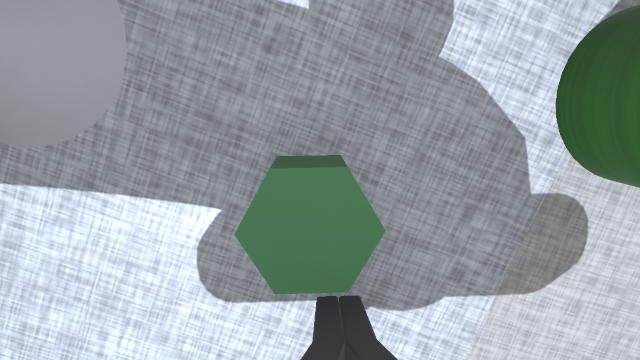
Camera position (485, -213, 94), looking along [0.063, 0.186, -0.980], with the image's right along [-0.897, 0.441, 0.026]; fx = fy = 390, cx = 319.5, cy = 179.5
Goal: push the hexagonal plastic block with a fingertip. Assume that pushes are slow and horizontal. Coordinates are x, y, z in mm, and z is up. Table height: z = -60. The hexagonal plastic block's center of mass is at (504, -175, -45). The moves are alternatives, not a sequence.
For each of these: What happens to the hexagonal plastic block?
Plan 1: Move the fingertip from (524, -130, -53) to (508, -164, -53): It slides along with almost no turn.
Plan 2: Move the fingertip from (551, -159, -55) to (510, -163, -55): It slides, and turns counterclockwise by about 35° (seen from above).
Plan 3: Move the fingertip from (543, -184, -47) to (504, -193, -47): It slides, and turns clockwise by about 50° (seen from above).
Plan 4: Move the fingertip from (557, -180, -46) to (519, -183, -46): It slides, and turns clockwise by about 20° (seen from above).
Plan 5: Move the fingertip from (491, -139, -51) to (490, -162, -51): It slides, and turns counterclockwise by about 20° (seen from above).
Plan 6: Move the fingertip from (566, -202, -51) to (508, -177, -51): It slides along with almost no turn.
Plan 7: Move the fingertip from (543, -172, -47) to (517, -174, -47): It slides along with almost no turn.
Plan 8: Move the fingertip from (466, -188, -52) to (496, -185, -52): It slides, and turns counterclockwise by about 25° (seen from above).
